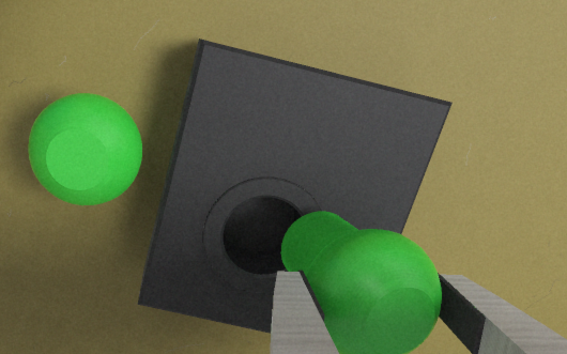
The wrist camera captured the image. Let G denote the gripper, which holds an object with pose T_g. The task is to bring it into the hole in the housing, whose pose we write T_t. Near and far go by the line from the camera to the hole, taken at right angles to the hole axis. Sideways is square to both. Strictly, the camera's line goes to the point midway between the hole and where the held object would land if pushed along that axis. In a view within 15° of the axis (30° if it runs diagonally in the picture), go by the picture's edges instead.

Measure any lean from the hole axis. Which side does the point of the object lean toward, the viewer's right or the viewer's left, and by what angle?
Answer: The viewer's left, 10°
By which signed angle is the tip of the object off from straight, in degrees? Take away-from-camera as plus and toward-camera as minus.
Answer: -5°
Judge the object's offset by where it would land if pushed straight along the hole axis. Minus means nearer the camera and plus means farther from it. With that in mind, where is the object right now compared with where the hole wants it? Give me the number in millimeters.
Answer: +8.7 mm
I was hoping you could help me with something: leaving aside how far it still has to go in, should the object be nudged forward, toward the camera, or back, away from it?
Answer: forward
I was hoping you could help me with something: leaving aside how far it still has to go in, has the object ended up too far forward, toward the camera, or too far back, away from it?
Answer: back
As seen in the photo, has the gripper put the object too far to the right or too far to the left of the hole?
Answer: It has put it too far to the right.
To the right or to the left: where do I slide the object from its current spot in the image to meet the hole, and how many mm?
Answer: To the left, 14.2 mm
